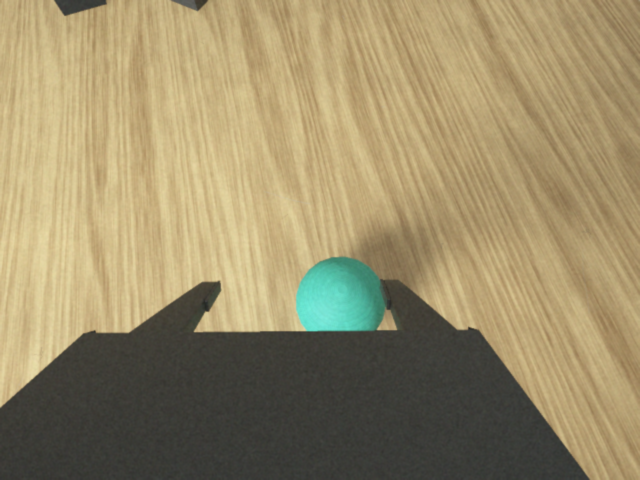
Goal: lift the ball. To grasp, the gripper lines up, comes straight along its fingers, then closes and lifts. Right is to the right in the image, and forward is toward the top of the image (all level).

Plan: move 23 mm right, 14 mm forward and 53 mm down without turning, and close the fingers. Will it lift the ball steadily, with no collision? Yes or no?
Yes

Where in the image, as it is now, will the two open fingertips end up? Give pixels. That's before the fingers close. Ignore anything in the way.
(288, 287) and (407, 285)

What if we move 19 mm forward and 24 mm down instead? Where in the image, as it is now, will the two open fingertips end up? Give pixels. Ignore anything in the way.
(237, 261) and (371, 260)

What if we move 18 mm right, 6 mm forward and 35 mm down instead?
(275, 293) and (406, 292)

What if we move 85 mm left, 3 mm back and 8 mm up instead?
(3, 287) and (168, 286)

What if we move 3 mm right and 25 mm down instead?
(241, 300) and (380, 298)
